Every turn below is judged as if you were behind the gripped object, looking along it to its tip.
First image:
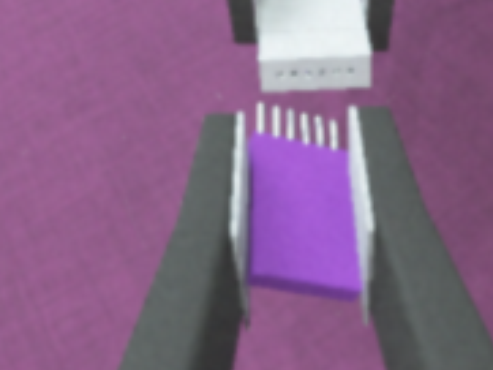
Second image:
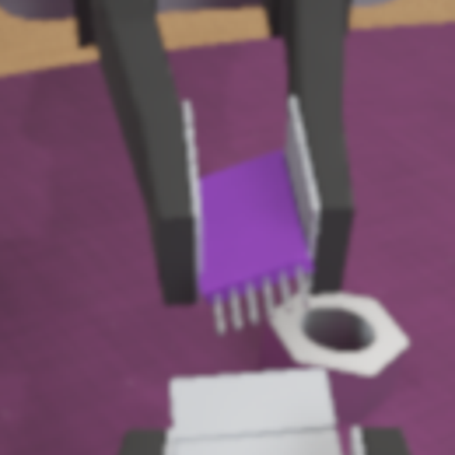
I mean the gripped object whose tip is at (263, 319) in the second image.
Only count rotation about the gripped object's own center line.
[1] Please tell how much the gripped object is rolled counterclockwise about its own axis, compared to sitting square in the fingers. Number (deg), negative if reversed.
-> -22
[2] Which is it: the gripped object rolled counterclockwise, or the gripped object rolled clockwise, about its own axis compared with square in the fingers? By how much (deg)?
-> Clockwise, 22 deg
